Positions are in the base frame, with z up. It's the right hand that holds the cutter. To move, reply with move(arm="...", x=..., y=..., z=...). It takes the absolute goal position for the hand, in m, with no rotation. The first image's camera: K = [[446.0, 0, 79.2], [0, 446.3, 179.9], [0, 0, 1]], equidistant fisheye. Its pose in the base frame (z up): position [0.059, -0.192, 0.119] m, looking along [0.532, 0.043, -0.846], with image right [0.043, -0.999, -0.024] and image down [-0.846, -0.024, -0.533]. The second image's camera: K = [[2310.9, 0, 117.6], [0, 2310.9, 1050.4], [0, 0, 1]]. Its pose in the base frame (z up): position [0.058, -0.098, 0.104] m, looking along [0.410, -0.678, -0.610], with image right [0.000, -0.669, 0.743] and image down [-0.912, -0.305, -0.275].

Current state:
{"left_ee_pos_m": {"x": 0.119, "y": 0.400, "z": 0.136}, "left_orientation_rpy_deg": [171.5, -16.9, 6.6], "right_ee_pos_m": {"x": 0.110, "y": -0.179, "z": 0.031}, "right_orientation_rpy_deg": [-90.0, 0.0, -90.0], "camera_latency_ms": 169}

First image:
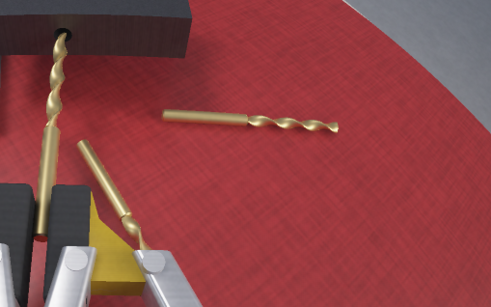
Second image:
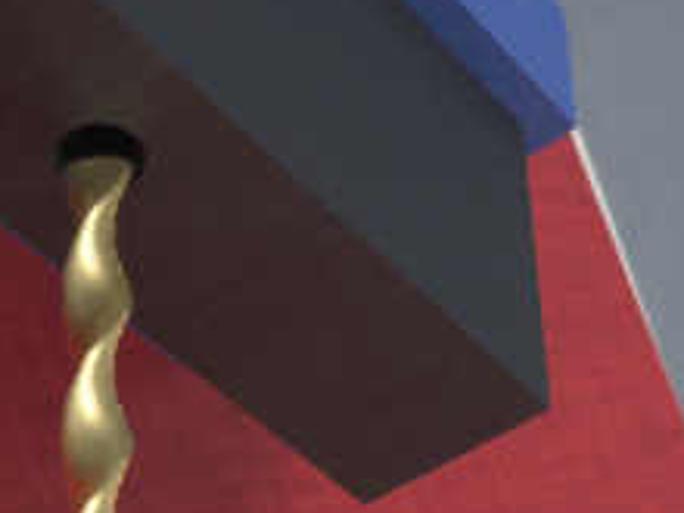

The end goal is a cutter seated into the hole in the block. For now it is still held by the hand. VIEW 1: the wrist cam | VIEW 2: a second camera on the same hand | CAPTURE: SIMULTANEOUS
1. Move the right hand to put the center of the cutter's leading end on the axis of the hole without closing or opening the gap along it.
move(arm="right", x=0.110, y=-0.179, z=0.031)
